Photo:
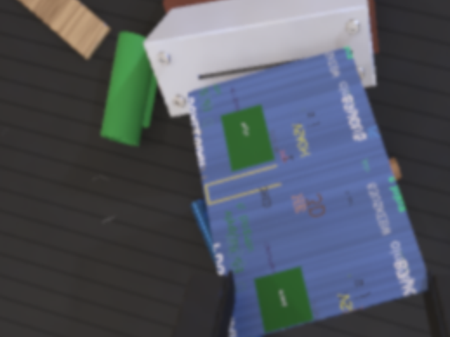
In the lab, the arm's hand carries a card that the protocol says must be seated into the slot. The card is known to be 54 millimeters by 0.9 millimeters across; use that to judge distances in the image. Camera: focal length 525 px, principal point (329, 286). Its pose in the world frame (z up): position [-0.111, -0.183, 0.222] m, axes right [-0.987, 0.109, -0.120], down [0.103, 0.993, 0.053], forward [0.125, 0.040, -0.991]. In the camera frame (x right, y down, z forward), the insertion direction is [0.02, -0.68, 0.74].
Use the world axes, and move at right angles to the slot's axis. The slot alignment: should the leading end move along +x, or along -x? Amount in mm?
+x, 0.3 mm
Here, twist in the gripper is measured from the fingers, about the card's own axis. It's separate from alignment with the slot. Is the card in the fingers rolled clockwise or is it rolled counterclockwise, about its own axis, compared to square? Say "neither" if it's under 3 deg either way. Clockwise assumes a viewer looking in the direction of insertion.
counterclockwise
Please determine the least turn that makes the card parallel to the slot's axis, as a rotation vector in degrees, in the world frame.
[27, 9, -7]
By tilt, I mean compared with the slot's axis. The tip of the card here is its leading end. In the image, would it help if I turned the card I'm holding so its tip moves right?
Yes
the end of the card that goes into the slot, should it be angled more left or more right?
right
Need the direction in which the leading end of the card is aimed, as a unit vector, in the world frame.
[0.19, -0.90, -0.39]
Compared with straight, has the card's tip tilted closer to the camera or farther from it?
Closer to the camera.
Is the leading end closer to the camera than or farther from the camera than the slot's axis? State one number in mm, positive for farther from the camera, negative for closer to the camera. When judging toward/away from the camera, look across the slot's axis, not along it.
-3.5
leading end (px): (267, 69)
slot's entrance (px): (273, 65)
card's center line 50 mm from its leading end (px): (301, 200)
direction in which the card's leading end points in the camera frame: [-0.24, -0.90, 0.37]
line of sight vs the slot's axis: 21 deg
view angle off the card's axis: 45 deg
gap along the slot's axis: 13.9 mm
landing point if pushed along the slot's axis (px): (272, 54)
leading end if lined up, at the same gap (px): (269, 81)
